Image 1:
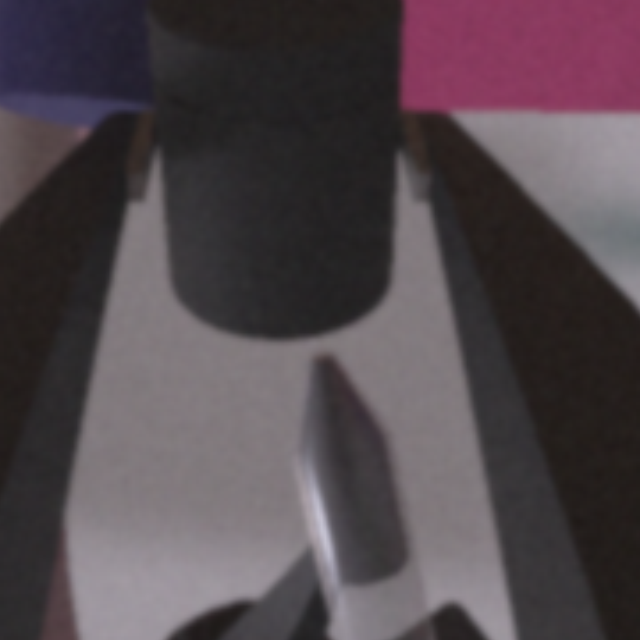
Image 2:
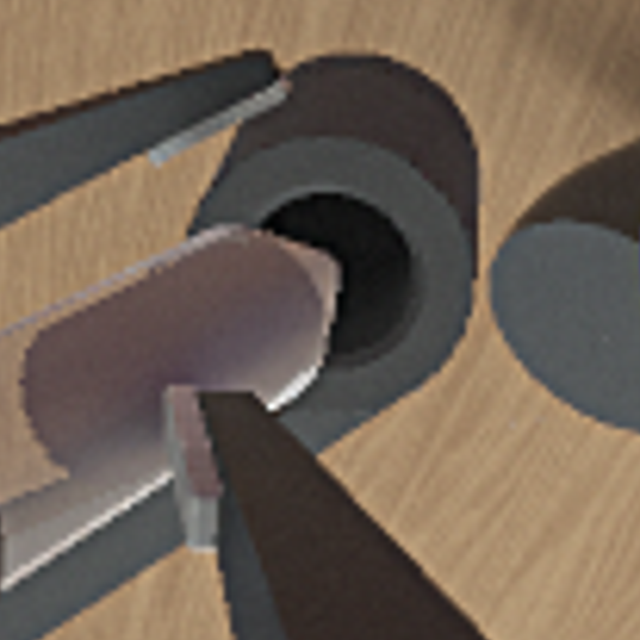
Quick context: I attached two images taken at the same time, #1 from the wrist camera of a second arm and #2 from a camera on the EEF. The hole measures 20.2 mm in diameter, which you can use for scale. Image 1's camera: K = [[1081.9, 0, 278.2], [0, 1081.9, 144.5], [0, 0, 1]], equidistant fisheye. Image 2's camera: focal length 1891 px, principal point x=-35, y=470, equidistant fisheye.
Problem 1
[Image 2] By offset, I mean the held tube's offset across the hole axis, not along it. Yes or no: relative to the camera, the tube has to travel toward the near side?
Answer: No
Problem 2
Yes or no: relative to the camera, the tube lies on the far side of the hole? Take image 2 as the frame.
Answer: No
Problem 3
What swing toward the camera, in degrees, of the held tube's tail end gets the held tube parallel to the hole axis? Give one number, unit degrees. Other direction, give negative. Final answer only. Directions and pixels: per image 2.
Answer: 4
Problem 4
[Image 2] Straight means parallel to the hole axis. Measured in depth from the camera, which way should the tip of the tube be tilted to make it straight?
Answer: Away from the camera
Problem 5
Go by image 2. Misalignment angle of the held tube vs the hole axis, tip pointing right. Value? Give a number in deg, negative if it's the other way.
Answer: 22
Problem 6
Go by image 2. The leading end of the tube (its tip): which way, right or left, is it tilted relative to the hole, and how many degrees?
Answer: Right, 22°
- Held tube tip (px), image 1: x=321, y=356
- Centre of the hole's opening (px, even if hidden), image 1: x=281, y=271
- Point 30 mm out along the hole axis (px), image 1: x=283, y=411
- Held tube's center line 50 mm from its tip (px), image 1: x=375, y=592
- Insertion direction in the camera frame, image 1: [-0.02, -0.87, -0.49]
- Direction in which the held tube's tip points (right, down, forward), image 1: [-0.22, -0.96, -0.18]
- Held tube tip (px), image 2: x=320, y=272
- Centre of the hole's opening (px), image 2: x=327, y=279
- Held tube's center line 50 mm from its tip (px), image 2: x=44, y=431
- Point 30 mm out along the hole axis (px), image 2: x=301, y=374
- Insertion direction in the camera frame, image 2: [0.26, -0.42, 0.87]
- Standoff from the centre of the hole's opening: 0.0218 m
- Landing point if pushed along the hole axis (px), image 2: x=337, y=212
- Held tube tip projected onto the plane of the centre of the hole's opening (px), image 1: x=322, y=252
